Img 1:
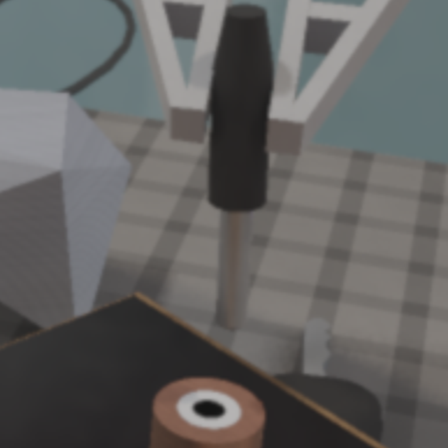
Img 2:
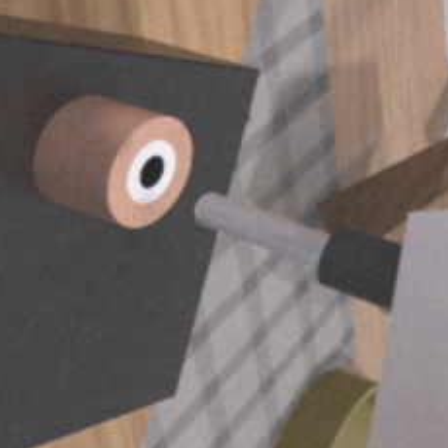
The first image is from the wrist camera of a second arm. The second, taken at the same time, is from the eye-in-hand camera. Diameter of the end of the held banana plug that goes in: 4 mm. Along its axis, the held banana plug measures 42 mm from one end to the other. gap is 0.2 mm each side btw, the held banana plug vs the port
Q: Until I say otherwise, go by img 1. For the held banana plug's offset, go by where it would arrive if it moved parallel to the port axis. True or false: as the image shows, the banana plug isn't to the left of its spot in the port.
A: True

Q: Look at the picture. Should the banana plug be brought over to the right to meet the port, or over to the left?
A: left

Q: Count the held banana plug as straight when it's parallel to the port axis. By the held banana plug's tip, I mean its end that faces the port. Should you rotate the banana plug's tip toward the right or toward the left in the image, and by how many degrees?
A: Toward the left, 3°

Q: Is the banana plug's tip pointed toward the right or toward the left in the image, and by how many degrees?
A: Toward the right, 3°

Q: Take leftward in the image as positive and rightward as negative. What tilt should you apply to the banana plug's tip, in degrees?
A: 3°

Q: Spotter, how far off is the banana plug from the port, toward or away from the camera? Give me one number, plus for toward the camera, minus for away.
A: -3.7 mm

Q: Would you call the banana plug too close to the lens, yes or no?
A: No
